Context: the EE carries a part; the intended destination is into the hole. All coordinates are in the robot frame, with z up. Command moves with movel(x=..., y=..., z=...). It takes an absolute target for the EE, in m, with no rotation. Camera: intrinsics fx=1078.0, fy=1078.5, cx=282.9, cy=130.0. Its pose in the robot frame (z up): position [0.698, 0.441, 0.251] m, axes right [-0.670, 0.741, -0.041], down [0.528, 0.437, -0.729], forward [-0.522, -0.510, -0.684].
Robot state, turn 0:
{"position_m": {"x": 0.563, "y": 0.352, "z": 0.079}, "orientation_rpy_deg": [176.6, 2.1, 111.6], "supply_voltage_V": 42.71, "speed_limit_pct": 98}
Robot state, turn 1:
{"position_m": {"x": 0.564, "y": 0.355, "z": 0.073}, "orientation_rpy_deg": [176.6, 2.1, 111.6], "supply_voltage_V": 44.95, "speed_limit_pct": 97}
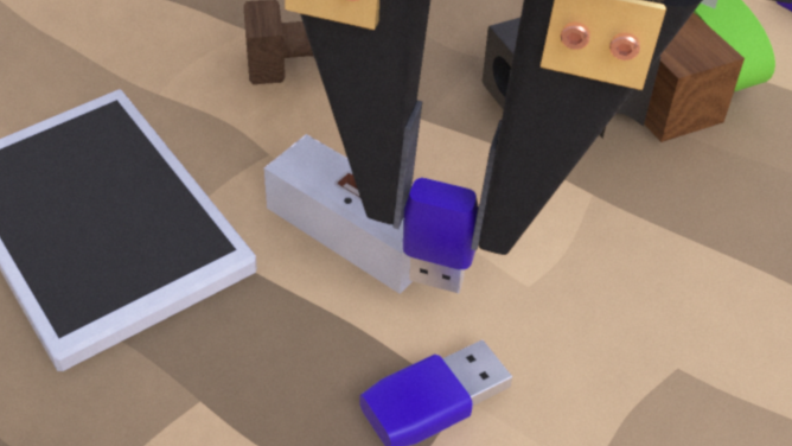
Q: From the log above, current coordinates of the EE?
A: {"x": 0.564, "y": 0.355, "z": 0.073}
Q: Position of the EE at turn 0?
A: {"x": 0.563, "y": 0.352, "z": 0.079}
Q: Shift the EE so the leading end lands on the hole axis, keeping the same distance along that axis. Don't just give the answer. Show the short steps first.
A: Now at {"x": 0.564, "y": 0.355, "z": 0.073}
Move by {"x": -0.012, "y": -0.032, "z": 0.000}
x: 0.564 - 0.012 = 0.552
y: 0.355 - 0.032 = 0.323
z: 0.073 + 0.000 = 0.073
Answer: movel(x=0.552, y=0.323, z=0.073)
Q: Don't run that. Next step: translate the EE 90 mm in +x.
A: movel(x=0.654, y=0.355, z=0.073)
